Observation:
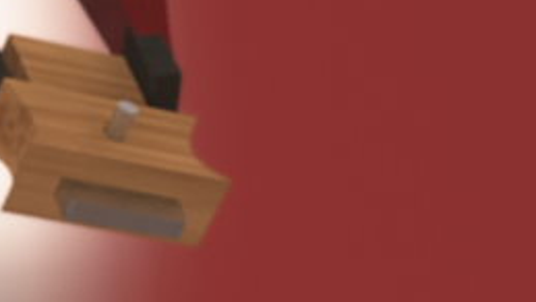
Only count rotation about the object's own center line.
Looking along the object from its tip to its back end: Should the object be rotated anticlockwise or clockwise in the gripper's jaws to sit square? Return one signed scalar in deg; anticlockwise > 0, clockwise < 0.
+19.0
